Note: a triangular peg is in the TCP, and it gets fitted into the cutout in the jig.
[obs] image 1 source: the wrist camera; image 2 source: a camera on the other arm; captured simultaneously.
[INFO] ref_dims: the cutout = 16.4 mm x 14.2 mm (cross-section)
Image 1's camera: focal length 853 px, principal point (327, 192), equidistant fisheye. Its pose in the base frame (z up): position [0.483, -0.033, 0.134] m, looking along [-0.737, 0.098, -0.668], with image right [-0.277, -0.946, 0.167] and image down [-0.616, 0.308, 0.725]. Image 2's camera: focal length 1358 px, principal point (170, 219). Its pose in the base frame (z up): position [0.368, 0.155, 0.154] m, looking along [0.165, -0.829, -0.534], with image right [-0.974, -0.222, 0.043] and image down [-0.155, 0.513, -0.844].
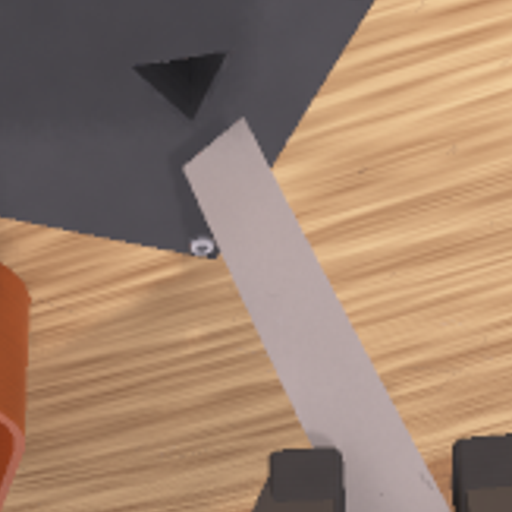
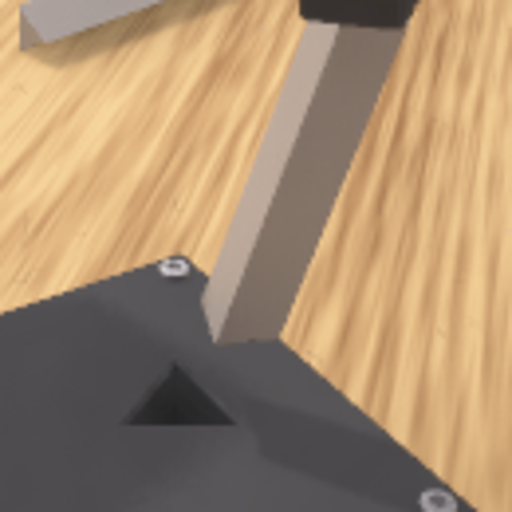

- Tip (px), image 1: (225, 147)
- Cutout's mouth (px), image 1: (183, 83)
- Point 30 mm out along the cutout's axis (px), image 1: (194, 217)
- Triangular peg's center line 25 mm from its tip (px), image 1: (287, 273)
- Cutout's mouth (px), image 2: (180, 400)
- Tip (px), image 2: (231, 330)
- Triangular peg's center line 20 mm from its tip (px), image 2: (277, 212)
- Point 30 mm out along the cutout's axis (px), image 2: (190, 234)
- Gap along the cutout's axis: 12 mm
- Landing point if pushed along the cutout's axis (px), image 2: (226, 391)
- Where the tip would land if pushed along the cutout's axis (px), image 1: (219, 101)
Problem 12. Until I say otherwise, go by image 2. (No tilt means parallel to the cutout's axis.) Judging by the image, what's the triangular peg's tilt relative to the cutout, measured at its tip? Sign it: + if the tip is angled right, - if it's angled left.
-15°
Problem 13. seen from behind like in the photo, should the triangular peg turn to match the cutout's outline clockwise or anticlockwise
clockwise
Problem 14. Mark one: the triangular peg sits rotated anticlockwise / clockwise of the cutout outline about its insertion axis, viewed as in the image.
anticlockwise
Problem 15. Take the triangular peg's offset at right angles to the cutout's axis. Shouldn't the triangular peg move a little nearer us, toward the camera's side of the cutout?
Yes
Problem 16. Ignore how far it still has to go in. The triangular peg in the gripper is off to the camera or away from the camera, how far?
Away from the camera, 3 mm.
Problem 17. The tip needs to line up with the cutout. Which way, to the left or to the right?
Left
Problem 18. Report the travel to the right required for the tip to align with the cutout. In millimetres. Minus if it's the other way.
-7
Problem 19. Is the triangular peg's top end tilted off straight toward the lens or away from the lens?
Away from the lens, 10 degrees.
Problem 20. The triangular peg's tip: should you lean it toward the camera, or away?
away
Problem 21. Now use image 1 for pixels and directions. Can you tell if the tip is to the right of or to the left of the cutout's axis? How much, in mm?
6 mm right
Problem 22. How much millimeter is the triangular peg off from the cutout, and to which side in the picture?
6 mm to the right
